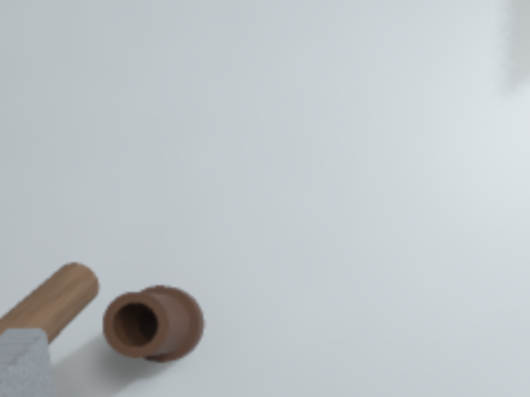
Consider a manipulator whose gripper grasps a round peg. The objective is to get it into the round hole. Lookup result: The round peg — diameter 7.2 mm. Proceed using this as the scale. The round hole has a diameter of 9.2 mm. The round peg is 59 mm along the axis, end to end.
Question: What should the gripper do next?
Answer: Swing the round peg's tail end 4.4° to the right and 22.5° toward the top of the picture, pivoting on its tip. Move the round peg 6.9 mm toward the bottom of the picture. Then push it straight in.
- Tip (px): (77, 283)
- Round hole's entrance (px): (135, 324)
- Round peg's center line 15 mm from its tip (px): (38, 319)
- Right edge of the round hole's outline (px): (158, 324)
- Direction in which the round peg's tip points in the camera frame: [0.06, -0.40, 0.91]

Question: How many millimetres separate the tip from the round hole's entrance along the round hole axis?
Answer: Unclear from nearly end-on: roughly 24 to 44 mm. A look from the side would help.
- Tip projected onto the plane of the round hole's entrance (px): (135, 290)
